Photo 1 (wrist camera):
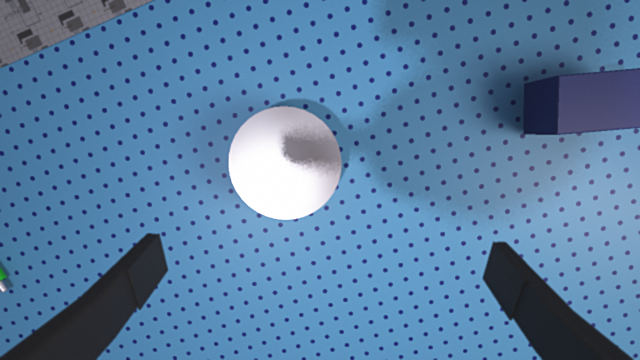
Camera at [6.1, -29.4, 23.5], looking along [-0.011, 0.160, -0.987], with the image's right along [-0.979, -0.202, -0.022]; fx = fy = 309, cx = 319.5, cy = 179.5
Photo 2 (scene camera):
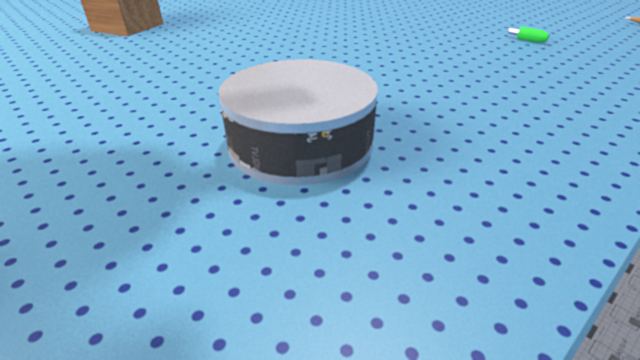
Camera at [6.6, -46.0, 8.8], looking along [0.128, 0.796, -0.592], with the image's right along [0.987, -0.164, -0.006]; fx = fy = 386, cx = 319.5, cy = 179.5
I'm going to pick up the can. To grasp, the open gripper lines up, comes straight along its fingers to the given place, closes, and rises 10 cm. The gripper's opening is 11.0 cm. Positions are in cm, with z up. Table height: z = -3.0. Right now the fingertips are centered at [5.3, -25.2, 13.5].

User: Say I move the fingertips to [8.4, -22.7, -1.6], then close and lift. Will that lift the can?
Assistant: No

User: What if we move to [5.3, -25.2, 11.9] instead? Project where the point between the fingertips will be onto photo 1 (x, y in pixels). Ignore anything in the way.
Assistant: [324, 239]

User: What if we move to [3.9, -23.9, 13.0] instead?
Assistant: [353, 291]

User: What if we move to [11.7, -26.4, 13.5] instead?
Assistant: [144, 183]

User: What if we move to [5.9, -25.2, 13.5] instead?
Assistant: [308, 253]
